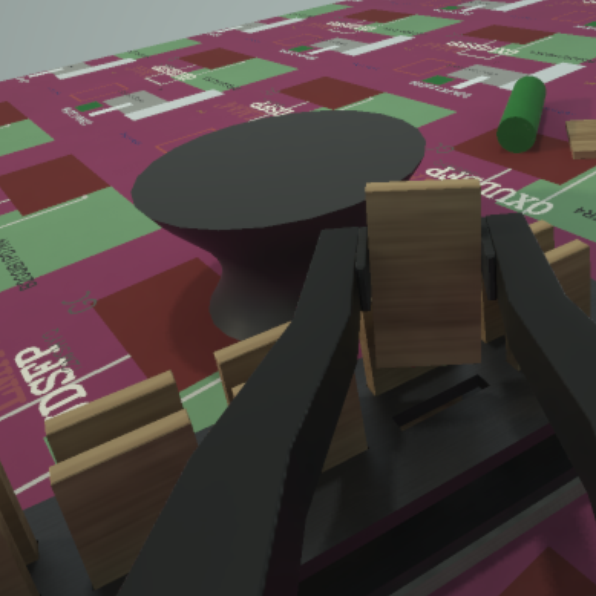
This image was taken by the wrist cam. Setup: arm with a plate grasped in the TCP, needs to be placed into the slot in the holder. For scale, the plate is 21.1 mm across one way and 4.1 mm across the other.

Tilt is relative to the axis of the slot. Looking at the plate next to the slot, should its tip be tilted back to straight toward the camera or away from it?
Its tip should be tilted back away from the camera.
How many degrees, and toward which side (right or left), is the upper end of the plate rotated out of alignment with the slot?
4° to the right
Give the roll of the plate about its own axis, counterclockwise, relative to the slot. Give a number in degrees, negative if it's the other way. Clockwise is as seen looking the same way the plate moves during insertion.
-28
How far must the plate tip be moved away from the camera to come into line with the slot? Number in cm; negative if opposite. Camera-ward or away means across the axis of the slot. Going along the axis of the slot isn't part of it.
-0.05
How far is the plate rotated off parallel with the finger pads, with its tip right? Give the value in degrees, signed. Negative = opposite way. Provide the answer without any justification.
-3
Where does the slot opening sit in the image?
[441, 401]
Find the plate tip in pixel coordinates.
[428, 360]
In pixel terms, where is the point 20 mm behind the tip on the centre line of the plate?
[425, 273]
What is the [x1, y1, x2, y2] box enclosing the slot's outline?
[391, 373, 490, 431]
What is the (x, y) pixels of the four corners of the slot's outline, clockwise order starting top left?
[391, 417], [477, 373], [490, 385], [402, 431]
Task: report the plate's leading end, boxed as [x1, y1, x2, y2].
[376, 351, 481, 369]
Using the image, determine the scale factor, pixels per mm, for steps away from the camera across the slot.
3.4
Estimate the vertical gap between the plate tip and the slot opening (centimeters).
1.06 cm
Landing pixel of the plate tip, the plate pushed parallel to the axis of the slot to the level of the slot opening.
[433, 400]
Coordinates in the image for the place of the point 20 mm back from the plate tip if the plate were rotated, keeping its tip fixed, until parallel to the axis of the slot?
[418, 276]
